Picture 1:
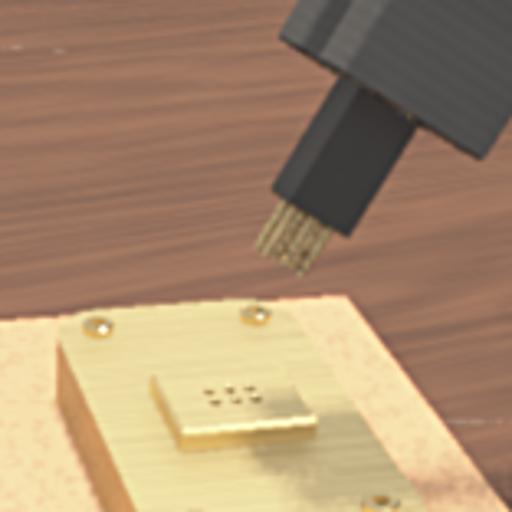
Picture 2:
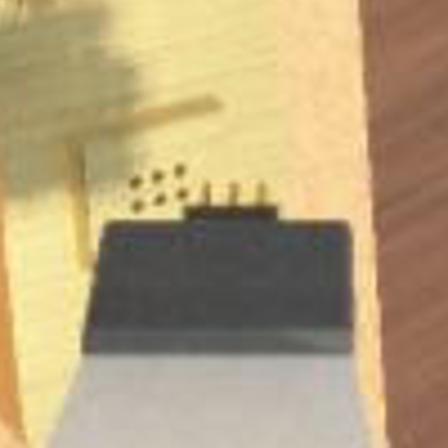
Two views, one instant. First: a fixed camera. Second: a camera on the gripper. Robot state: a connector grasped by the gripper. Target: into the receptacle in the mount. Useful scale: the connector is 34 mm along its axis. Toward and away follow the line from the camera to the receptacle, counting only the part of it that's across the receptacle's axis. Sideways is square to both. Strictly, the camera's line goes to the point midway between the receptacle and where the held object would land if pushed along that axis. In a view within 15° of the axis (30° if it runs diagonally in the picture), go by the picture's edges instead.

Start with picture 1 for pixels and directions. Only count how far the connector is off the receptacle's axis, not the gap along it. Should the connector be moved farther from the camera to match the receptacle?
Yes
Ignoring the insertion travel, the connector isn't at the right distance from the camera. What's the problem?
It's too close to the camera.
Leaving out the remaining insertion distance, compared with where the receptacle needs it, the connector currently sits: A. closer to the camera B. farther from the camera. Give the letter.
A
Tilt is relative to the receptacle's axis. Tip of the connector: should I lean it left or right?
Right.
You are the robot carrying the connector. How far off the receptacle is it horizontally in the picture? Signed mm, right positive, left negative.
+3.8 mm
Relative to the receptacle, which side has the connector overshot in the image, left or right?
Right
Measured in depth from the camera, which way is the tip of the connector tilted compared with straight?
Toward the camera
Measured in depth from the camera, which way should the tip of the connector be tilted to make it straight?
Away from the camera
